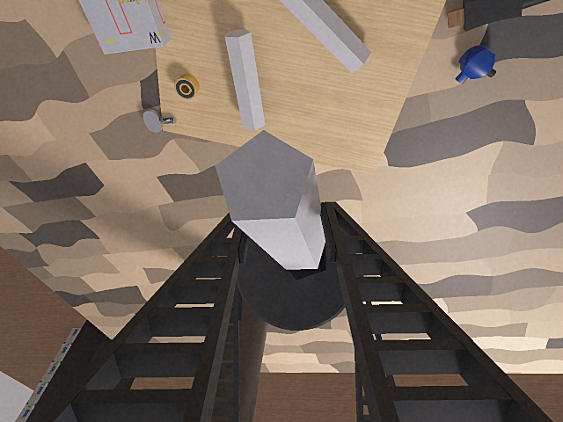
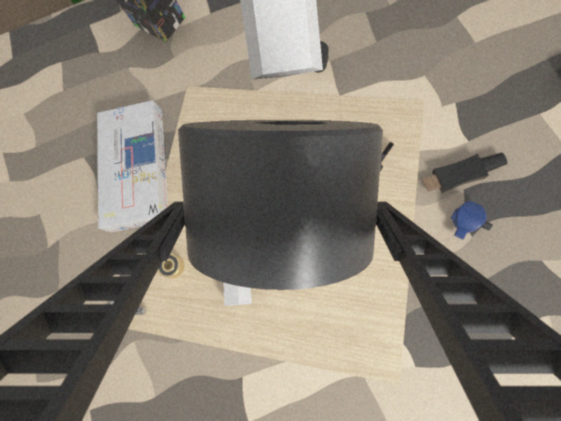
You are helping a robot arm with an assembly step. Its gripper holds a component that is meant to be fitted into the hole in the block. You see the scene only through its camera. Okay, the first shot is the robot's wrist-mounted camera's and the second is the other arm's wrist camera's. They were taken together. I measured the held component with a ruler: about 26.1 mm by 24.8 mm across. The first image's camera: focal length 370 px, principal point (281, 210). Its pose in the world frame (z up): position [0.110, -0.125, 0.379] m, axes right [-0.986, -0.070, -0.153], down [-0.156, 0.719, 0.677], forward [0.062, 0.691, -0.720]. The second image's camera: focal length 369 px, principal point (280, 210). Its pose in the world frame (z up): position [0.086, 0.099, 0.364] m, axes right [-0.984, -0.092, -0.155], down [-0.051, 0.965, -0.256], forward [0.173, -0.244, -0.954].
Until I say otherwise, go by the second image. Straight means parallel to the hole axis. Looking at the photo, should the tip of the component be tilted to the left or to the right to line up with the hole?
To the left.
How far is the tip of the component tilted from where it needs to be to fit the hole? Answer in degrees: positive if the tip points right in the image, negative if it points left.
+7°
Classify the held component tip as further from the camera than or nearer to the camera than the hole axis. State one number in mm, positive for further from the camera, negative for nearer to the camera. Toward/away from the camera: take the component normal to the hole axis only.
1
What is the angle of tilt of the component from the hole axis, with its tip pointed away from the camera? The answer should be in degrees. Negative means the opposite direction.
0
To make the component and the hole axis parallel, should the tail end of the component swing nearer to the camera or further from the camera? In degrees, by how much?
0°
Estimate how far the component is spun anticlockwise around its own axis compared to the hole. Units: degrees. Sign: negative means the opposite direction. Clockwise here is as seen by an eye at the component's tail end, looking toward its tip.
-18
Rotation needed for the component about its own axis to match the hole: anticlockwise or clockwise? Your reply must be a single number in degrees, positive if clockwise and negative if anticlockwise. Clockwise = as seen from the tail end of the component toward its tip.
-18
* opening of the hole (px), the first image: (304, 254)
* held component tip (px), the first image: (301, 247)
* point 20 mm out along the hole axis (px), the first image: (305, 248)
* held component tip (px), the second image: (287, 73)
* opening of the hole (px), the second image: (292, 122)
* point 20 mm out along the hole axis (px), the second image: (293, 64)
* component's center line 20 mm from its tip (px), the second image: (279, 11)
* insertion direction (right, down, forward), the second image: [0.00, 0.96, 0.28]
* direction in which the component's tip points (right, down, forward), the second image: [0.13, 0.95, 0.27]
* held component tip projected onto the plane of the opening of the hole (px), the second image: (286, 122)
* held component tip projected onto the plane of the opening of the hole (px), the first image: (300, 253)
